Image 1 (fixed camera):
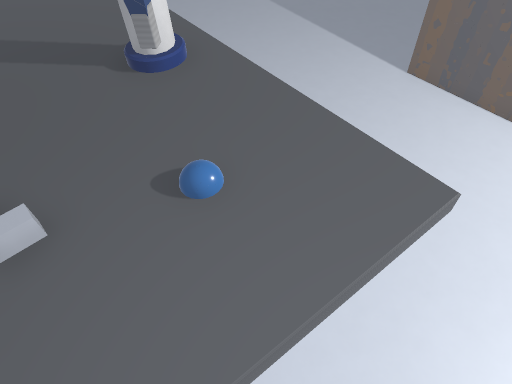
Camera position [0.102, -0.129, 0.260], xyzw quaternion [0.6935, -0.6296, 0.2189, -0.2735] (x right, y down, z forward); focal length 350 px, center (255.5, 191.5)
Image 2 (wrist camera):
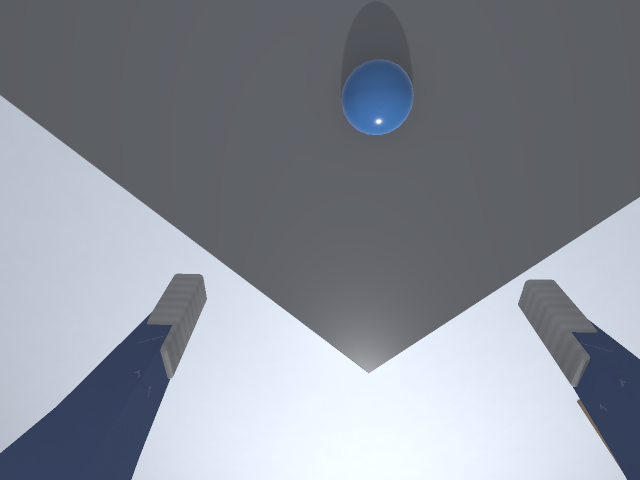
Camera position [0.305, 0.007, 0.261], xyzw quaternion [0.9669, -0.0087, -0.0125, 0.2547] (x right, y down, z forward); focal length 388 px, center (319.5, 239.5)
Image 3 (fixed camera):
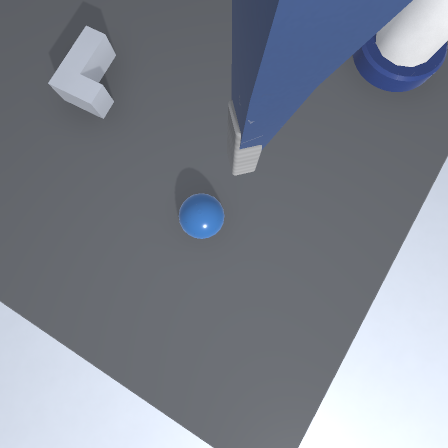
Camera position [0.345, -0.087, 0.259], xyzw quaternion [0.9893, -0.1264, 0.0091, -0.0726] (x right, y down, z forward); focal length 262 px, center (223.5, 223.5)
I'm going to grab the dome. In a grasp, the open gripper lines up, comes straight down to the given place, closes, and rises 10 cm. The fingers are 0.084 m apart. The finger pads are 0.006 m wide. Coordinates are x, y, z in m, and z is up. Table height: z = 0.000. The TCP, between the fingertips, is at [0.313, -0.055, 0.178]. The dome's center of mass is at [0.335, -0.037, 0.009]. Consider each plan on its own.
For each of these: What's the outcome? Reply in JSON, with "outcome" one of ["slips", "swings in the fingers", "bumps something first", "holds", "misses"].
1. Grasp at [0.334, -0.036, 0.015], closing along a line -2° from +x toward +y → {"outcome": "slips"}
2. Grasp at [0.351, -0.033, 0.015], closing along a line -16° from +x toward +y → {"outcome": "slips"}
